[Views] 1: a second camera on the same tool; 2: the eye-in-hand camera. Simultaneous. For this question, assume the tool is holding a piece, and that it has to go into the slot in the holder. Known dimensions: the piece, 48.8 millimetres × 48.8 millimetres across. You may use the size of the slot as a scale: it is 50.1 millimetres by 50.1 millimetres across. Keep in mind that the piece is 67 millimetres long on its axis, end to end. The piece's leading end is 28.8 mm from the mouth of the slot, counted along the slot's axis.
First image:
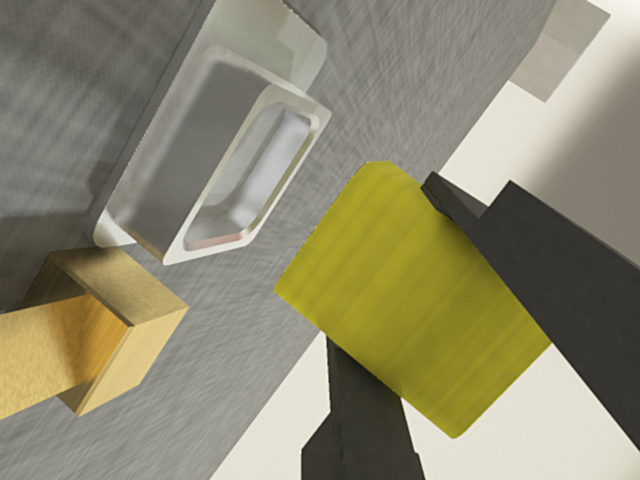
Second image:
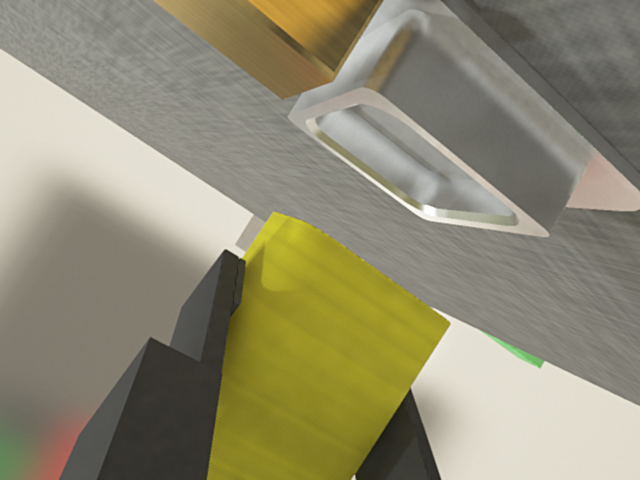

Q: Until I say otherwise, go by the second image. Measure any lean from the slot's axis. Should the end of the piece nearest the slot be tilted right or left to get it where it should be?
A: left

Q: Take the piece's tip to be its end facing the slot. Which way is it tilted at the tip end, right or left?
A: right

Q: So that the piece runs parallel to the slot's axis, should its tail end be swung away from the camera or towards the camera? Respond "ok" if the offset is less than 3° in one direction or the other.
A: ok

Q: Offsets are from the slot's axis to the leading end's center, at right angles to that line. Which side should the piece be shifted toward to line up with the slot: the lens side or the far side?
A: the lens side

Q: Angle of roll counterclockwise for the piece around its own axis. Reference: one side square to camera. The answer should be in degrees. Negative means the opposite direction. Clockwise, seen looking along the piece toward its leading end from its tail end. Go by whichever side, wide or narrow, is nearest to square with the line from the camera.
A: -22.7

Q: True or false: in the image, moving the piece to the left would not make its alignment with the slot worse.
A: True

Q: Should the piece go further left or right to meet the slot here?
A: left

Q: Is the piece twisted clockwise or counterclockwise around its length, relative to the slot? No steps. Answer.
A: Counterclockwise
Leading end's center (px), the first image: (335, 222)
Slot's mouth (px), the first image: (257, 180)
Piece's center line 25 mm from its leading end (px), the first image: (396, 270)
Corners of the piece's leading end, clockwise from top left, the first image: (362, 161), (392, 159), (316, 263), (265, 297)
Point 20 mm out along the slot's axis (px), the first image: (304, 215)
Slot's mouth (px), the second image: (403, 170)
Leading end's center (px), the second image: (355, 263)
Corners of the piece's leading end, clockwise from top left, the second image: (269, 209), (312, 222), (462, 329), (384, 289)
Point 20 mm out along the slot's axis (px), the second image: (367, 231)
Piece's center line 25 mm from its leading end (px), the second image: (306, 337)
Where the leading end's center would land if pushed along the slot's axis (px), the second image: (406, 177)
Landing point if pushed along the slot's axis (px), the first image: (267, 171)

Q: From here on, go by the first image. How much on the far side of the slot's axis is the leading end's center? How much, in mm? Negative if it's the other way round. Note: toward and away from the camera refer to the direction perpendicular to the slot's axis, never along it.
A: 2.8

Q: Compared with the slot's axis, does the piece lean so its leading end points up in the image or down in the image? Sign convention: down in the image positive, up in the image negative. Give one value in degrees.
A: -1.5
